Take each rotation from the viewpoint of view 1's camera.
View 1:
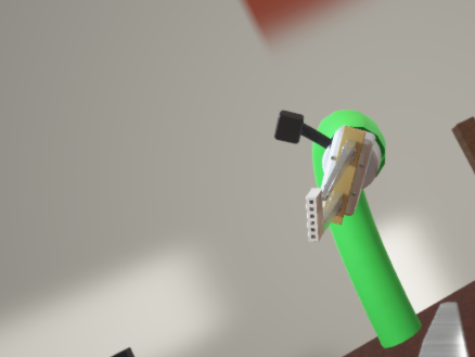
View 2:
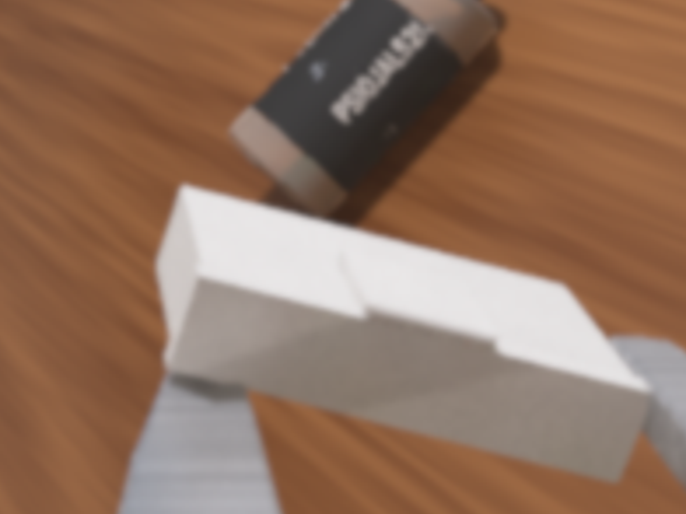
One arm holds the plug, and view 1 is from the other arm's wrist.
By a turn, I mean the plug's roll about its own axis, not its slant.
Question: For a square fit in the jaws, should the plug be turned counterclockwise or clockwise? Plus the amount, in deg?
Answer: Clockwise, 16 deg
